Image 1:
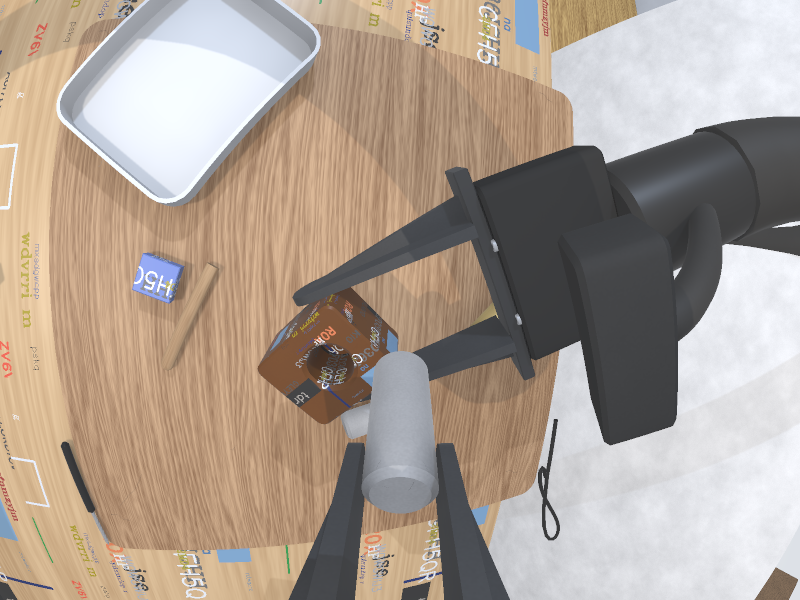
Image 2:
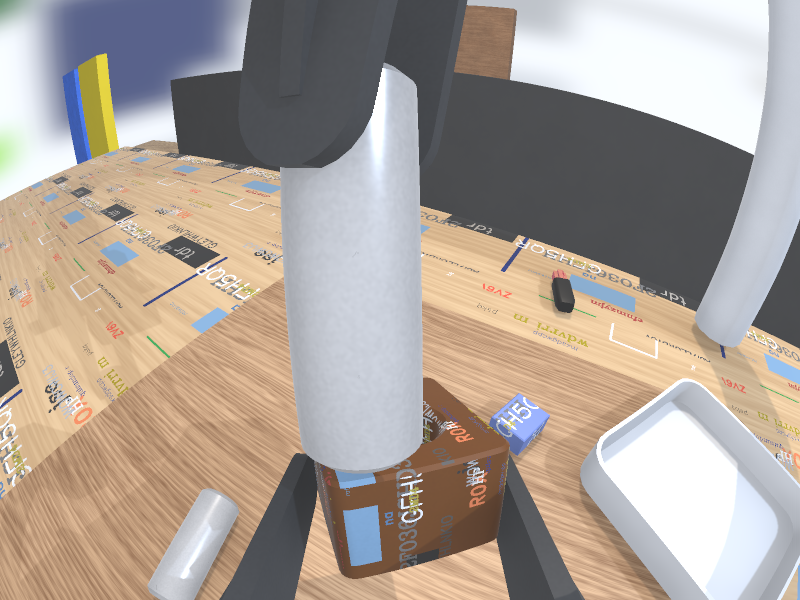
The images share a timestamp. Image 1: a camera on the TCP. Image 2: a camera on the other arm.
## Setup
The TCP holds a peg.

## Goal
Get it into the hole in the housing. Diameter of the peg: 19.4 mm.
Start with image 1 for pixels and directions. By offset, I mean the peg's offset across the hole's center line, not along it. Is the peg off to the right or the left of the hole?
It's off to the right.

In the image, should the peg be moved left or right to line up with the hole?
Left

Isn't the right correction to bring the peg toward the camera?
No

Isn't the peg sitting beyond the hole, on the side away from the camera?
No

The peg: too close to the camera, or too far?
Too close
